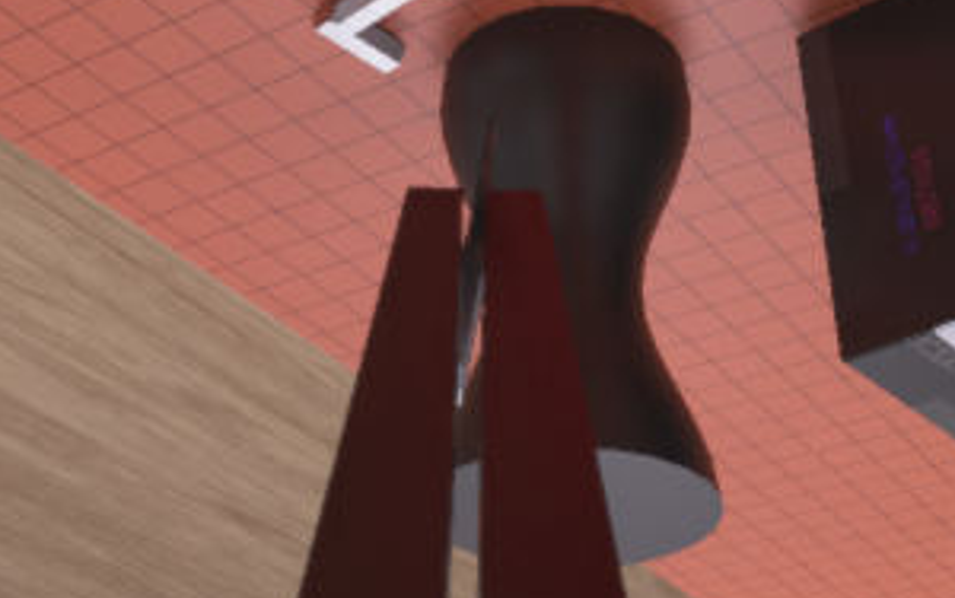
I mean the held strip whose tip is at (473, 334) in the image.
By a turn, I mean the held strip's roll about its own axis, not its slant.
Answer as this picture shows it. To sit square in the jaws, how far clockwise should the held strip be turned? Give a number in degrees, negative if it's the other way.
-9
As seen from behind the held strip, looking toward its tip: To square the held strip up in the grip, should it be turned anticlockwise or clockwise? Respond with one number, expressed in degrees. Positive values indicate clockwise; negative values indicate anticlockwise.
-9
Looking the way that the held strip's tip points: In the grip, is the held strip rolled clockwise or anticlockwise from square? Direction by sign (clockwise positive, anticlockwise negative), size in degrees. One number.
9
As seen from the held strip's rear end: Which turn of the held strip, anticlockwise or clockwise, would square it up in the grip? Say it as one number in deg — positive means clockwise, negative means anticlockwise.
-9
